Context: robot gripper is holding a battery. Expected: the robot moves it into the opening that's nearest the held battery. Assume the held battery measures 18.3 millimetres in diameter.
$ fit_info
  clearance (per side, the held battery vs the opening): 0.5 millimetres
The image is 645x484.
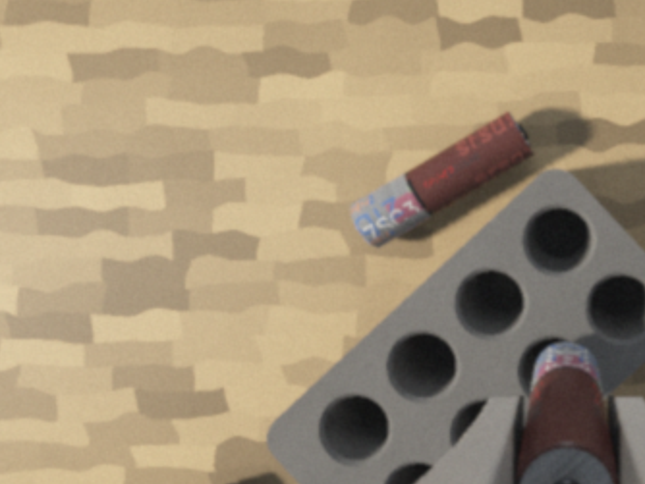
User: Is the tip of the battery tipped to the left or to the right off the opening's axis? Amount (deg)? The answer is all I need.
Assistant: 0°
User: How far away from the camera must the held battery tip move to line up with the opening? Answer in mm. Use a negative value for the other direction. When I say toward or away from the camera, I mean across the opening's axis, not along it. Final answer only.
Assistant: 1.2
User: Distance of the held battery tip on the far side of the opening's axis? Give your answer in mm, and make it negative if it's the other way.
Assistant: -1.2
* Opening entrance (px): (554, 371)
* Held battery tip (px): (566, 373)
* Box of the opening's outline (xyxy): [522, 338, 587, 403]
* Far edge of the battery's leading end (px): (565, 405)
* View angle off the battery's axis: 18°
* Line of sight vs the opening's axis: 18°
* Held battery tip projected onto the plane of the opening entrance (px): (566, 367)
